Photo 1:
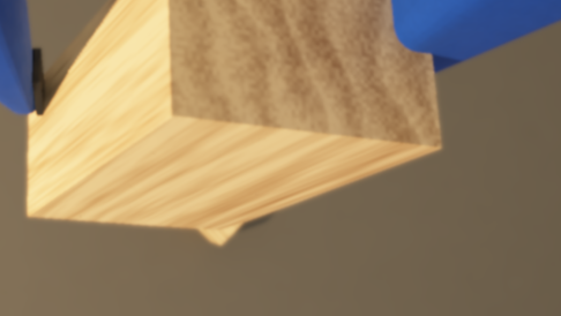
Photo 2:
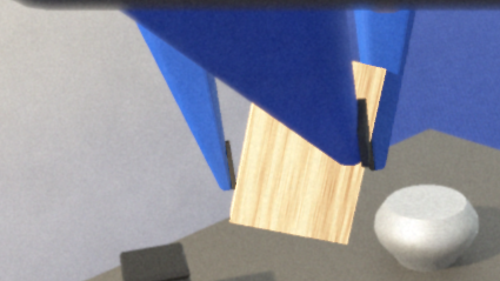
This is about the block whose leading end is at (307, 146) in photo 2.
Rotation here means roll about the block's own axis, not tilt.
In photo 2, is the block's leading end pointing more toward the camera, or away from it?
toward
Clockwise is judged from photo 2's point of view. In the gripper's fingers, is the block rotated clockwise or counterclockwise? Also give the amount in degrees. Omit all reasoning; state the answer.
19° clockwise
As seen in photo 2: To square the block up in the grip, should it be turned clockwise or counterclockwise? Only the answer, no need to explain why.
counterclockwise
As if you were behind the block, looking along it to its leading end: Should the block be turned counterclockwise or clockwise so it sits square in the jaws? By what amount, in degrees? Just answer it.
19° clockwise
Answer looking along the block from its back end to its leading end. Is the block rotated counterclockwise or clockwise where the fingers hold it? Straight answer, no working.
counterclockwise
